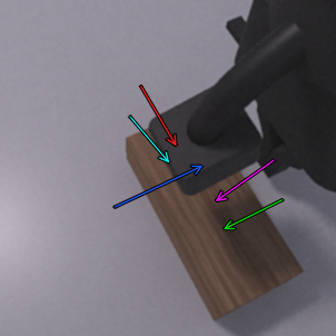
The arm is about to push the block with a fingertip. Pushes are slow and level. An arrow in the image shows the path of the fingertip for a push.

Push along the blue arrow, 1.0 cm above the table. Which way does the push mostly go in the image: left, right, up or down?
right

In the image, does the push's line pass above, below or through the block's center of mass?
Above it

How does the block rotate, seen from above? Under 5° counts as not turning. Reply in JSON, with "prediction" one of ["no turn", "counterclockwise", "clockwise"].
{"prediction": "clockwise"}
